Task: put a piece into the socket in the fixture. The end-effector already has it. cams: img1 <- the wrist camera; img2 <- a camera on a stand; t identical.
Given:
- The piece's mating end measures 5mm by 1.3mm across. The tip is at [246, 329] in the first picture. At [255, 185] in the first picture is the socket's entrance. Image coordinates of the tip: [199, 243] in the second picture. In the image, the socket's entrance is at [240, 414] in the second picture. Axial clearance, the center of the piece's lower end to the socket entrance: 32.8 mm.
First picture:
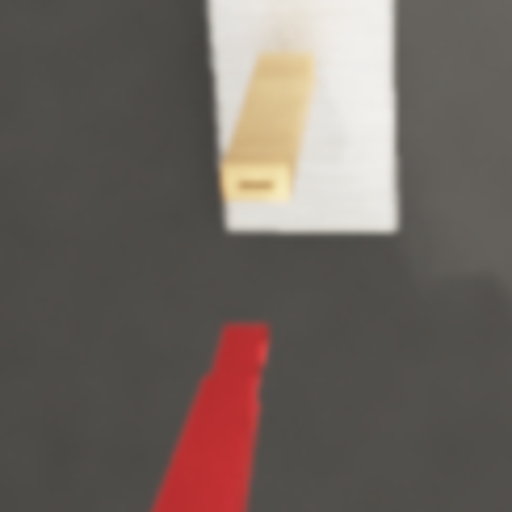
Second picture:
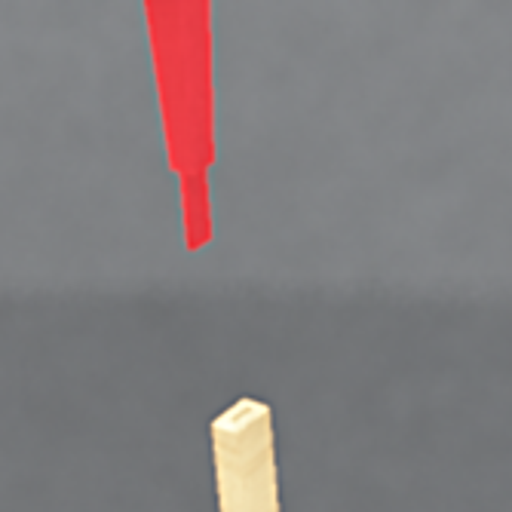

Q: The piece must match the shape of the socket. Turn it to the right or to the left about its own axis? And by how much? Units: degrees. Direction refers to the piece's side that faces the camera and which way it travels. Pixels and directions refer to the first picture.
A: Hard to tell from this view: somewhere between 6° left and 25° right. I'd look again from closer, or from another side.
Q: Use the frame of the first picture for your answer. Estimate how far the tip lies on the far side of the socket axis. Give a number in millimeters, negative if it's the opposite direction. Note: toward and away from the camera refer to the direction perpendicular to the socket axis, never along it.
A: +1.9
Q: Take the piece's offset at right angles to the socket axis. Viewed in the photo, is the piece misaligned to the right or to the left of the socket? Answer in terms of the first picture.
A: Right
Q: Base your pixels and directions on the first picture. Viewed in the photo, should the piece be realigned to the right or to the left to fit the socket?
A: Left
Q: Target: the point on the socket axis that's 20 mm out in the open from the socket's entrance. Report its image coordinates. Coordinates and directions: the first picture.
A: [236, 256]
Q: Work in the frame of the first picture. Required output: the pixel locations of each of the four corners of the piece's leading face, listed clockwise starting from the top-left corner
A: [225, 325], [267, 325], [268, 334], [226, 334]
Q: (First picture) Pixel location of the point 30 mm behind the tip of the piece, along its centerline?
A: [209, 483]
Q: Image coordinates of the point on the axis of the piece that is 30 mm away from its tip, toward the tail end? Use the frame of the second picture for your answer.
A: [183, 64]
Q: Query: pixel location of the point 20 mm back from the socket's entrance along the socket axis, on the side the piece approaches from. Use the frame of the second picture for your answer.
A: [230, 311]
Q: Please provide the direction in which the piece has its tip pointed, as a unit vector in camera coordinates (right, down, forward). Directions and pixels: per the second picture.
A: [0.05, 0.73, 0.69]
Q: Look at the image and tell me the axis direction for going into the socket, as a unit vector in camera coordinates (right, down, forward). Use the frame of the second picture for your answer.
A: [0.07, 0.73, 0.68]
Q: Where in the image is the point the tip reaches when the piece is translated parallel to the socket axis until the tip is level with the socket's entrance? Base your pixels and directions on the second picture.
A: [218, 417]
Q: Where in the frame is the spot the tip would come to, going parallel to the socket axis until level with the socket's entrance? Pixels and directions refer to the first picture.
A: [276, 203]
